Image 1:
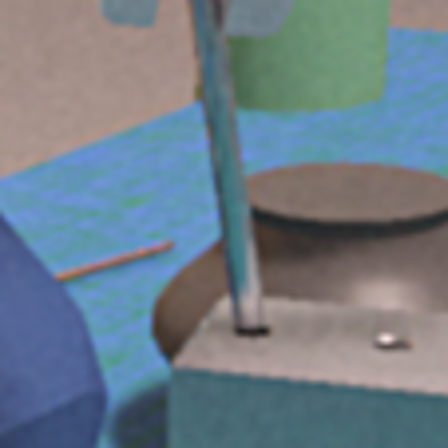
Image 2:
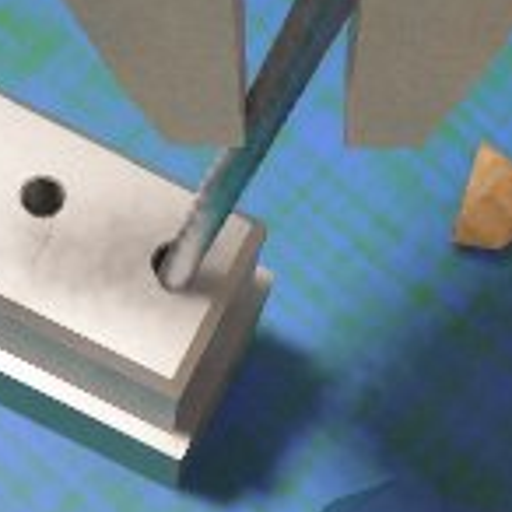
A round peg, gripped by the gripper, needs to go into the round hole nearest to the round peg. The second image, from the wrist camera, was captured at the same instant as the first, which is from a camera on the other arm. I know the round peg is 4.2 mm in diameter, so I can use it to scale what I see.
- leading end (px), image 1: (249, 322)
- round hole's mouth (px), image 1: (252, 330)
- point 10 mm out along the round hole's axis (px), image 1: (254, 260)
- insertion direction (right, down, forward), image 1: [0.04, 0.93, 0.38]
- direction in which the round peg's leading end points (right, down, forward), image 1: [0.20, 0.89, 0.40]
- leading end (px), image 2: (173, 277)
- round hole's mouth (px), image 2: (173, 262)
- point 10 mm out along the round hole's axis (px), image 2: (176, 233)
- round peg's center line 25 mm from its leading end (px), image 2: (218, 194)
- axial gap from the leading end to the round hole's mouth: 0.0 cm
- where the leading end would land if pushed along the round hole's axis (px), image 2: (173, 278)
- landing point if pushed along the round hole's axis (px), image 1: (249, 325)
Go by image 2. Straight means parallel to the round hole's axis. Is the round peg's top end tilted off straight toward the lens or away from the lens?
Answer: Away from the lens, 2 degrees.
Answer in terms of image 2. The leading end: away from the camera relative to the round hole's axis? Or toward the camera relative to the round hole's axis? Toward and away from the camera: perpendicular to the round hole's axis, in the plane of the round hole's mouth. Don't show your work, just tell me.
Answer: toward
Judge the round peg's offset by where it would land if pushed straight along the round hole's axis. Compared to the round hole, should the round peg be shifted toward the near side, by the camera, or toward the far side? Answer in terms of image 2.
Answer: Toward the far side, 2 mm.
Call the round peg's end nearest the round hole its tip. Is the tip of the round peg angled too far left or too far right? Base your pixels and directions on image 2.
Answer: Too far left
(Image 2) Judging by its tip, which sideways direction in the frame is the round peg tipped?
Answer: Left
